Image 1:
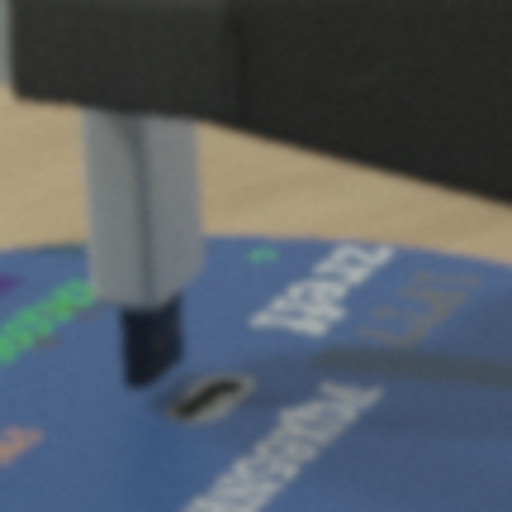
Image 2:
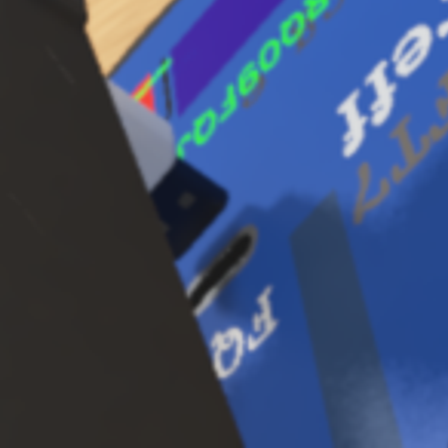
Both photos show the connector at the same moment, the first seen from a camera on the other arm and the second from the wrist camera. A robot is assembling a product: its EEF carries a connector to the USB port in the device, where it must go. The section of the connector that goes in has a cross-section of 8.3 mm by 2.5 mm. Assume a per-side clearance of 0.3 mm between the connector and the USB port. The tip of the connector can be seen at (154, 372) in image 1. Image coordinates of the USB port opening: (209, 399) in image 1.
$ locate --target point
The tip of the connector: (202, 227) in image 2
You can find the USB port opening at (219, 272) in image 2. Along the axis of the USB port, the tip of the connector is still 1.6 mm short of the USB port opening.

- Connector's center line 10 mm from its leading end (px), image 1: (147, 248)
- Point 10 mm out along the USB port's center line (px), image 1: (203, 274)
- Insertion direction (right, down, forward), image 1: [0.05, 0.91, 0.42]
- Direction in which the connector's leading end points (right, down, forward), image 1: [0.05, 0.91, 0.42]
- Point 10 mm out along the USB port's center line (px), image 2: (127, 208)
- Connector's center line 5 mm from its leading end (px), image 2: (157, 195)
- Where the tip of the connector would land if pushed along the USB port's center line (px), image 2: (216, 237)
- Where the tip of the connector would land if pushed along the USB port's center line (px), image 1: (155, 392)

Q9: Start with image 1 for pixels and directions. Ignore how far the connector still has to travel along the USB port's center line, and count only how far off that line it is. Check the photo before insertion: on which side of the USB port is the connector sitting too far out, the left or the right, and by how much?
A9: The left, 4 mm

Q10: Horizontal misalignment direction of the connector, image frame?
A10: left

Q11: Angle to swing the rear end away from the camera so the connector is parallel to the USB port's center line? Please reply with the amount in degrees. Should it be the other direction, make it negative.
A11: 0

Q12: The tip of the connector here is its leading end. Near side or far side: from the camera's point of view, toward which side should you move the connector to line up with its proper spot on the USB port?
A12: Near side

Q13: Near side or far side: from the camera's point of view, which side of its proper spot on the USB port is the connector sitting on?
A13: Far side

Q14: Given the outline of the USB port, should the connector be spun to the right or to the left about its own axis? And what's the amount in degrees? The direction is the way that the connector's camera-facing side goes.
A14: Left, 2°

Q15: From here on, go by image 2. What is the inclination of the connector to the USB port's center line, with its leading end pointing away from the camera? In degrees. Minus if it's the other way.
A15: 0
